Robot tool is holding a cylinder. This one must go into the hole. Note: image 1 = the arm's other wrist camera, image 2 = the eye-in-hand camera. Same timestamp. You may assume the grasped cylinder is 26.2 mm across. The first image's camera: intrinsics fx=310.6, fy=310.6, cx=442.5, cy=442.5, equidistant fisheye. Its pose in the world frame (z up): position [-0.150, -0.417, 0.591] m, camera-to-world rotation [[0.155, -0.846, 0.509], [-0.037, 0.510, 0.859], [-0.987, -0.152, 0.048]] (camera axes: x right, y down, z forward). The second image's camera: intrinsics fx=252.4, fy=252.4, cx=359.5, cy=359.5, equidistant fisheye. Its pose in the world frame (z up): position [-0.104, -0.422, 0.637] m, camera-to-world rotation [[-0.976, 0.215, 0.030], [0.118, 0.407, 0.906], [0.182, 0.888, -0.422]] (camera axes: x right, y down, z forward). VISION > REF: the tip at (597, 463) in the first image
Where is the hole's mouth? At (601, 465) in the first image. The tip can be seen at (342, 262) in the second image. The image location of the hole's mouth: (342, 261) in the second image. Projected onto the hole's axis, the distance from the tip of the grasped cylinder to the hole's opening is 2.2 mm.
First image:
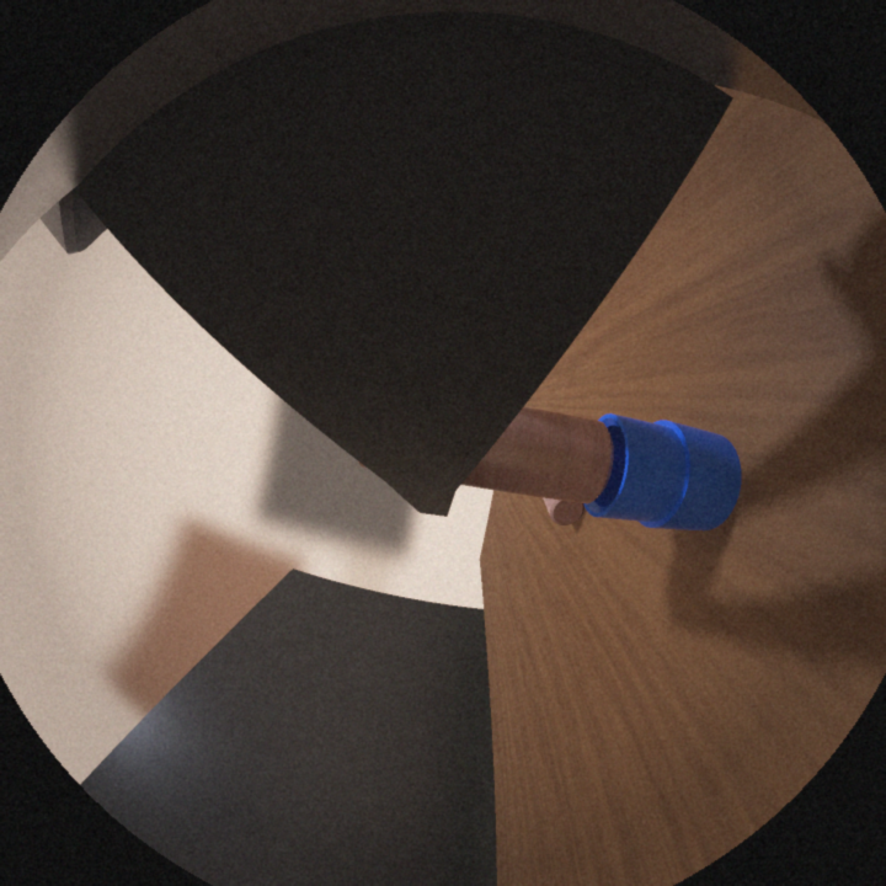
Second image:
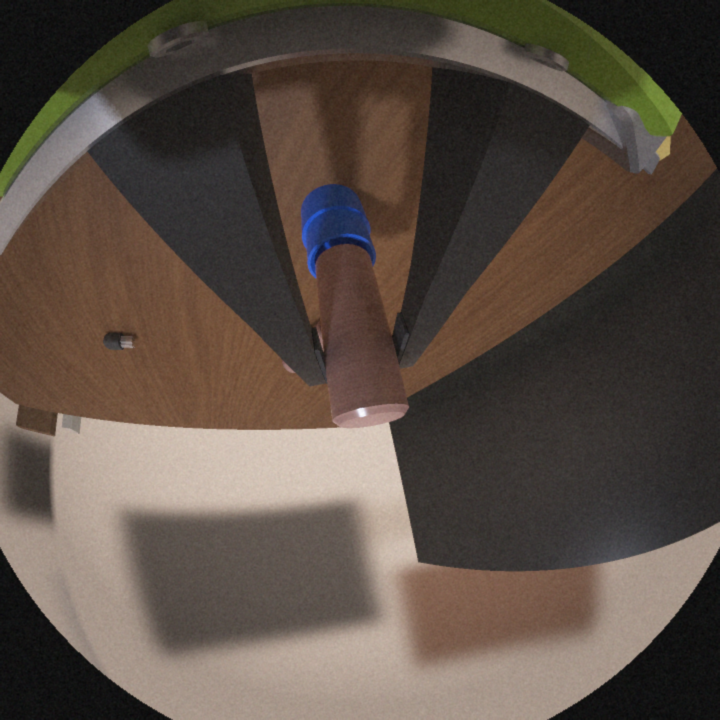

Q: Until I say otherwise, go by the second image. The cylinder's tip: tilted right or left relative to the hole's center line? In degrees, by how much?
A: 1° right
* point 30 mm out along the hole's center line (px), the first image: (512, 451)
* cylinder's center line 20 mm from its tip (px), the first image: (538, 453)
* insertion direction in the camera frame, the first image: [0.99, 0.15, -0.05]
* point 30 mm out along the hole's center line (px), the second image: (352, 309)
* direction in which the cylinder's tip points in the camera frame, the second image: [-0.16, -0.90, 0.41]
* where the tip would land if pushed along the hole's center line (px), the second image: (342, 259)
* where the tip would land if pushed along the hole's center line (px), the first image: (603, 464)
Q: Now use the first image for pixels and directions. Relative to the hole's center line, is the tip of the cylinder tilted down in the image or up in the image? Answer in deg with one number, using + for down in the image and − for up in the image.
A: 0
